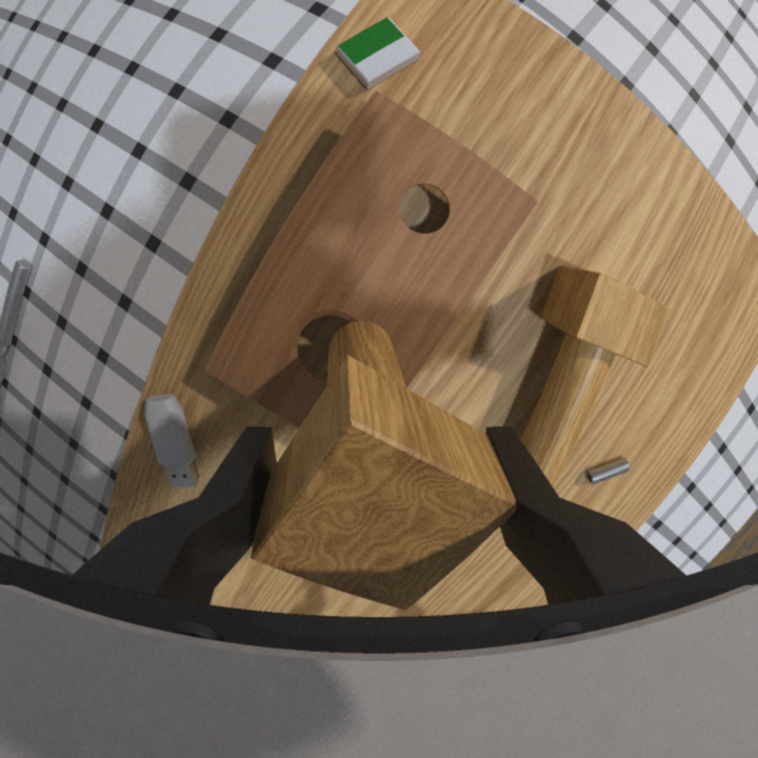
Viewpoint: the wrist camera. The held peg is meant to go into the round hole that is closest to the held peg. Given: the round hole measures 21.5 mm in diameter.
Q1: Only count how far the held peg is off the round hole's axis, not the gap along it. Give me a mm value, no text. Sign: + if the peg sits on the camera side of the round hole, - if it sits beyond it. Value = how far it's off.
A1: 3.1
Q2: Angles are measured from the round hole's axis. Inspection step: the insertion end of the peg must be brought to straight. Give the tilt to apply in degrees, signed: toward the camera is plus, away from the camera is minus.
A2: -5°
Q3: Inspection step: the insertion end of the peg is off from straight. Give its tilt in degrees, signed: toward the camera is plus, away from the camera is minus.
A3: 5°
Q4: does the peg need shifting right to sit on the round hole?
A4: no
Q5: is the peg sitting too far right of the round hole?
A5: yes
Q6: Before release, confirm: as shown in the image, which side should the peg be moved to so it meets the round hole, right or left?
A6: Left
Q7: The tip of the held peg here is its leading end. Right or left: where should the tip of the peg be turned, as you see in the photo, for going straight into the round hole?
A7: right
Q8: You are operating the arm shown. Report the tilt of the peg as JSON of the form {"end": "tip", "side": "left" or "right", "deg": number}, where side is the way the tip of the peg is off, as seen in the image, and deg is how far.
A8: {"end": "tip", "side": "left", "deg": 7}
